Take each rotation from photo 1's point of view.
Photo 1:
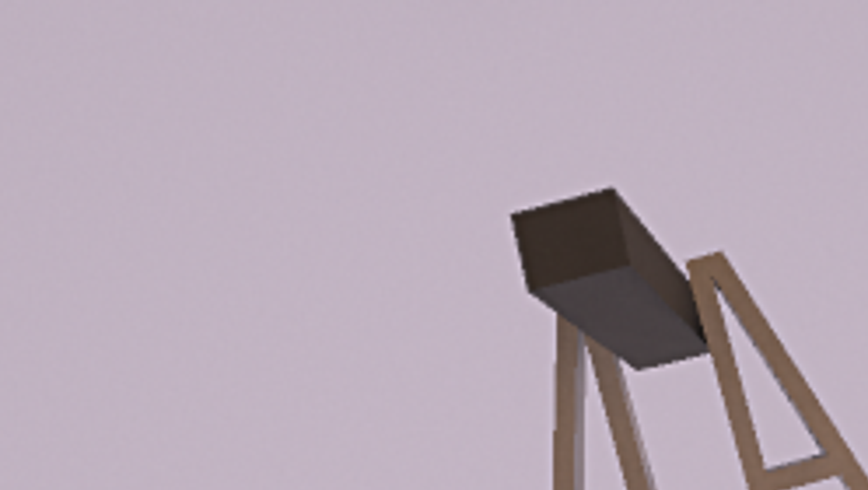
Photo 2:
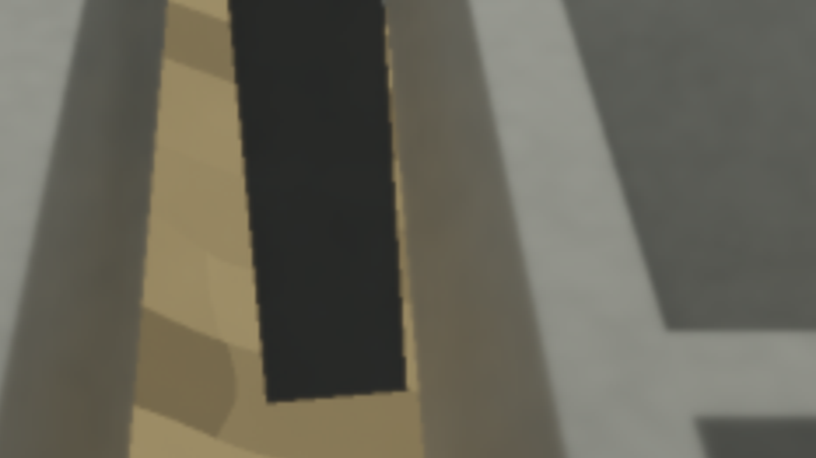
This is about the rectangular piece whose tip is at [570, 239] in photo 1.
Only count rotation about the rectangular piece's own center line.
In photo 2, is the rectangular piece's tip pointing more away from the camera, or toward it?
away
